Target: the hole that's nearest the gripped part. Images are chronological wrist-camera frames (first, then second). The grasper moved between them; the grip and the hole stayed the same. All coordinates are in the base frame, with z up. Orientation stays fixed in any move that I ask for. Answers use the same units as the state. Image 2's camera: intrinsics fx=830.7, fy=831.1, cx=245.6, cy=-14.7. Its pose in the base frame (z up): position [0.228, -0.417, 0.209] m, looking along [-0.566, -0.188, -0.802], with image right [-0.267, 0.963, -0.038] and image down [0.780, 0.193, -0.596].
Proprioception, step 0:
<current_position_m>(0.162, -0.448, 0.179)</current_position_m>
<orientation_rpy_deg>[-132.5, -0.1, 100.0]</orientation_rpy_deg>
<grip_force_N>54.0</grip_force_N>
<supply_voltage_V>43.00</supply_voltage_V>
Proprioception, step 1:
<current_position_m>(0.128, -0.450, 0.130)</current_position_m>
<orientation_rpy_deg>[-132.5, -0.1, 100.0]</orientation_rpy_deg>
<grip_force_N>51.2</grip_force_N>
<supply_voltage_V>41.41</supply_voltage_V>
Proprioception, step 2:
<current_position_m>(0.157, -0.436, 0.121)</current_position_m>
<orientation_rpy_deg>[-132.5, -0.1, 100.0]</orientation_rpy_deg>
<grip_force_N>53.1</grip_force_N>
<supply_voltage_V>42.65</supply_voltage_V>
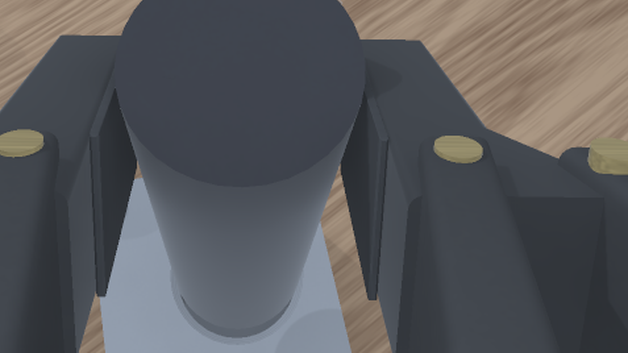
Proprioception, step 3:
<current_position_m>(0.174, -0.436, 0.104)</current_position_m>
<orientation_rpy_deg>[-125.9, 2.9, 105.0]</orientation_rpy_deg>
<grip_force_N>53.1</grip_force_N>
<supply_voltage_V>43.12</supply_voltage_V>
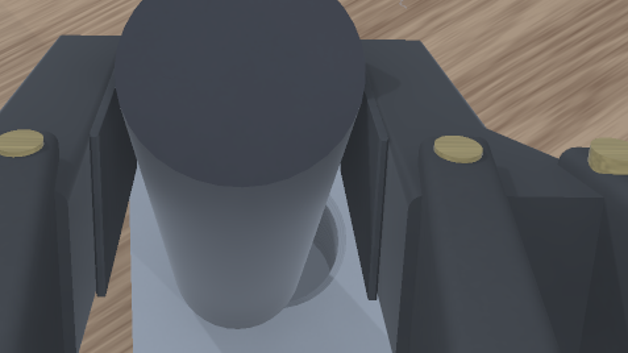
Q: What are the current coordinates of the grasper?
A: (0.174, -0.436, 0.104)
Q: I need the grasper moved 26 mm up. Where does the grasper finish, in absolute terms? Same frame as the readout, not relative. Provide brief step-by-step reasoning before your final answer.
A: Now at (0.174, -0.436, 0.104)
Move by (0.000, 0.000, 0.026)
x: 0.174 + 0.000 = 0.174
y: -0.436 + 0.000 = -0.436
z: 0.104 + 0.026 = 0.130
=> (0.174, -0.436, 0.130)
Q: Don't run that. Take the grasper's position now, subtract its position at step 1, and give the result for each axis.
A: (0.046, 0.014, -0.026)
